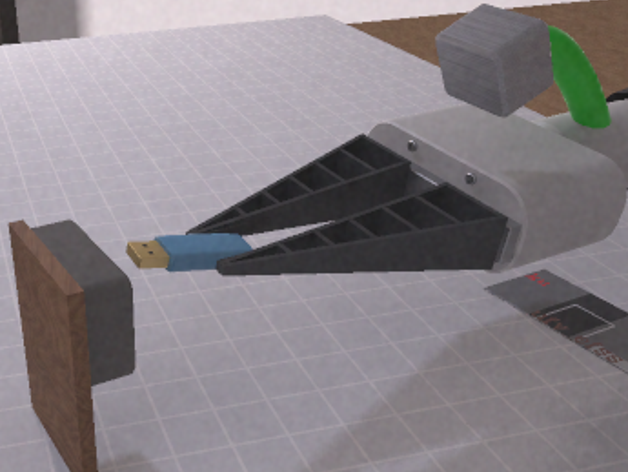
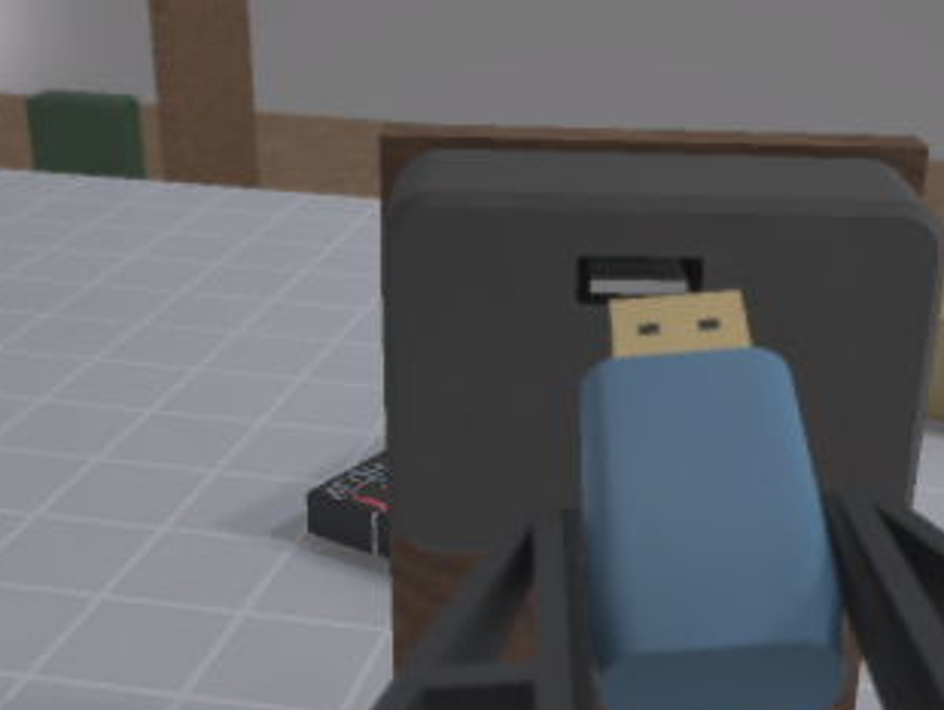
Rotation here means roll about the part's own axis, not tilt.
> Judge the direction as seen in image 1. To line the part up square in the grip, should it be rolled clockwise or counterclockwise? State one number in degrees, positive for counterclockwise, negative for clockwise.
2

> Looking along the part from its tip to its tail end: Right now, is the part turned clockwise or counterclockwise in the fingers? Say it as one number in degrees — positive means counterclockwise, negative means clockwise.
-2

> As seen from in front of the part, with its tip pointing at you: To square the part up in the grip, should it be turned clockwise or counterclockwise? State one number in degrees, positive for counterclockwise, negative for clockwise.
2
